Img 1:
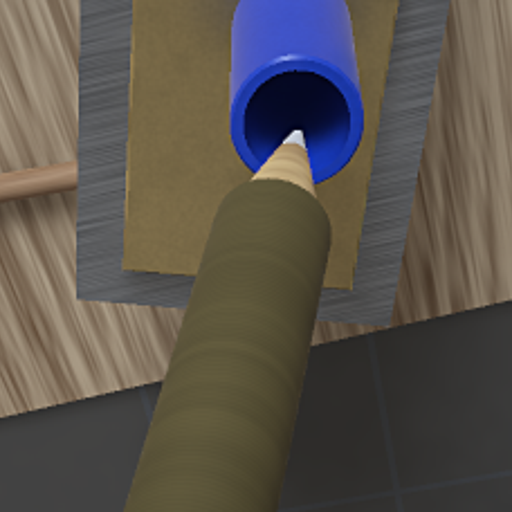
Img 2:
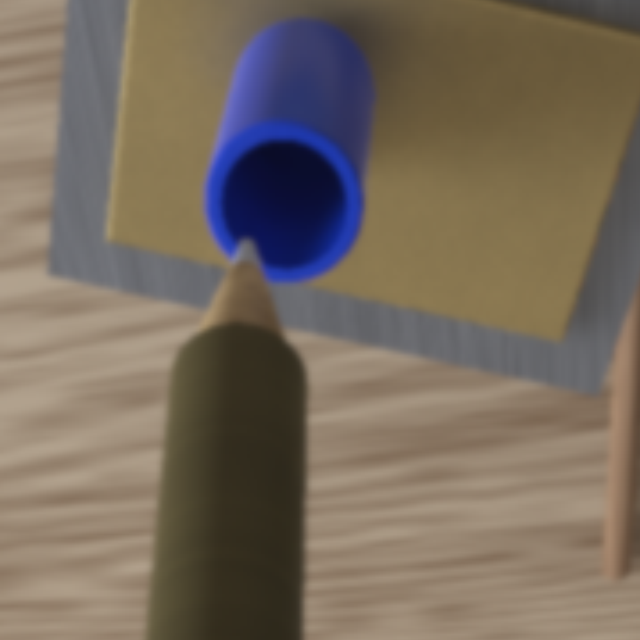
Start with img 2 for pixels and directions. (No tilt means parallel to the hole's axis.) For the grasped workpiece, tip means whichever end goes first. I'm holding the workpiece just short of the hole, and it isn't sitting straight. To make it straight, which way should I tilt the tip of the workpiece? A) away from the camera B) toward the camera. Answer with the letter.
A

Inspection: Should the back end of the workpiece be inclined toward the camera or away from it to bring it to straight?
The back end should be inclined 8° toward the camera.

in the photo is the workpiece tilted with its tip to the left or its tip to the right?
left

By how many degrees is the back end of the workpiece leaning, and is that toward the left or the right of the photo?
5°, toward the right.

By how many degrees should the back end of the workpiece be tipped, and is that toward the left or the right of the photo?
5°, toward the left.

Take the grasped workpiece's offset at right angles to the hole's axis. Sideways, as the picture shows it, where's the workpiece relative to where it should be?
Too far left
